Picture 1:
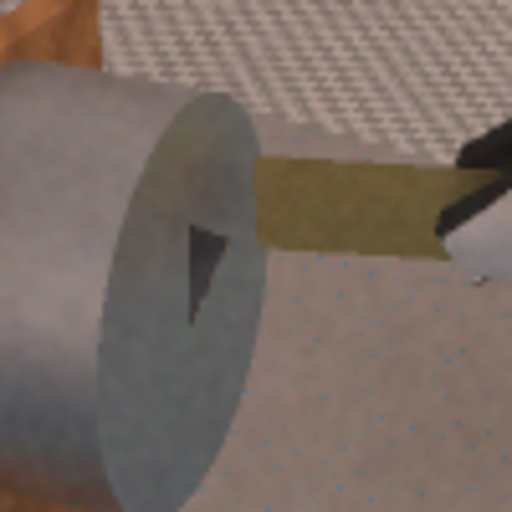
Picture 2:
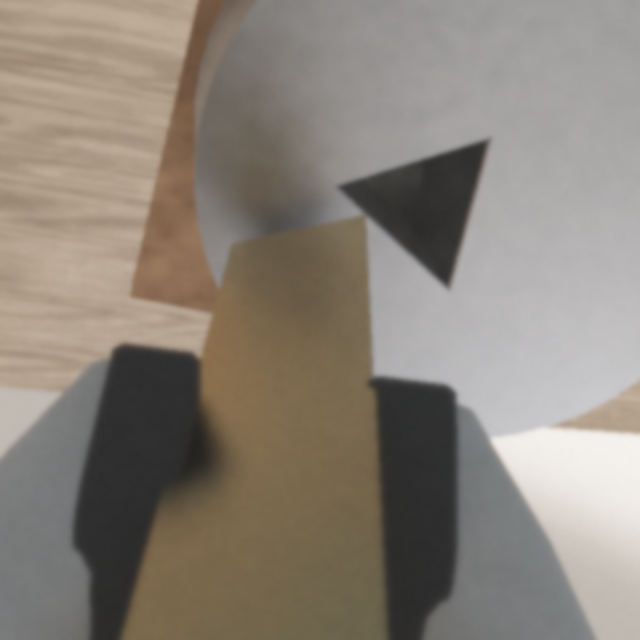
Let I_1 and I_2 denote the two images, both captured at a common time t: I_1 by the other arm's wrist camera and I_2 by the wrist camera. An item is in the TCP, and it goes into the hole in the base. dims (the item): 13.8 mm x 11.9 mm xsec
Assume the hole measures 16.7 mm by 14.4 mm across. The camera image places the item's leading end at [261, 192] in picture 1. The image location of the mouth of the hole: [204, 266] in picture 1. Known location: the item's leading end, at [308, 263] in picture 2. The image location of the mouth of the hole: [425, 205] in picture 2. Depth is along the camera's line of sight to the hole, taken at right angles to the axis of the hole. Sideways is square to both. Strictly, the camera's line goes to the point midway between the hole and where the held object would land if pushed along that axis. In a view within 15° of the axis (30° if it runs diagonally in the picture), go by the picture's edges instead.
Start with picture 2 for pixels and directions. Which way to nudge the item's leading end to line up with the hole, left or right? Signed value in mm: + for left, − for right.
-13.4
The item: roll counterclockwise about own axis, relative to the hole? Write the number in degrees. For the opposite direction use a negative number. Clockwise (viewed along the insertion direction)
-3
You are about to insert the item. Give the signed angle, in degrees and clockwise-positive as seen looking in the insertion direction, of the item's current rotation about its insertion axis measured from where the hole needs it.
+3°
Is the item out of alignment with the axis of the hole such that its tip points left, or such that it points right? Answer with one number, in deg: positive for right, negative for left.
8
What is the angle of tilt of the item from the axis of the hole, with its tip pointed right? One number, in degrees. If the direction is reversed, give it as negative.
8
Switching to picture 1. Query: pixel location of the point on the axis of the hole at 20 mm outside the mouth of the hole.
[341, 292]
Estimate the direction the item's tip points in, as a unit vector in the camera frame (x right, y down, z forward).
[-1.00, -0.07, 0.06]
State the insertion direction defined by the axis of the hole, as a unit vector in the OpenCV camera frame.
[-0.97, -0.20, 0.13]
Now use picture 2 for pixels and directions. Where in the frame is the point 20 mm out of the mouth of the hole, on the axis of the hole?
[475, 279]
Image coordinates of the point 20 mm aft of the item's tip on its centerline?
[299, 363]
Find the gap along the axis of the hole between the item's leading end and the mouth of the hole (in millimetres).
4.0
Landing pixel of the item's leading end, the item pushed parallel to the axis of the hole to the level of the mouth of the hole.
[304, 249]
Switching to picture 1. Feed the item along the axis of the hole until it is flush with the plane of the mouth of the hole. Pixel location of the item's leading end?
[234, 187]
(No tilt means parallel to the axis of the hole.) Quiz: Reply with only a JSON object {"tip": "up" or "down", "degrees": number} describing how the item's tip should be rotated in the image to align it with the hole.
{"tip": "up", "degrees": 7}
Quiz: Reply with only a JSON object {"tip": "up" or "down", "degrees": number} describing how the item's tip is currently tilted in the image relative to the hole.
{"tip": "down", "degrees": 7}
